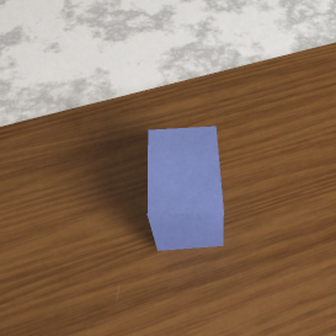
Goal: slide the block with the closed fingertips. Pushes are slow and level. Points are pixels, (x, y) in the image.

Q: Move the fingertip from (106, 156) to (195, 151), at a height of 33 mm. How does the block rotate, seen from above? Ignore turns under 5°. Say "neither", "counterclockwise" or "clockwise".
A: clockwise

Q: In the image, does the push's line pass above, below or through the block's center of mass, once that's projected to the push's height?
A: Above it

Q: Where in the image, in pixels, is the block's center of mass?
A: (186, 189)

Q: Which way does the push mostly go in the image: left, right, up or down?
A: right
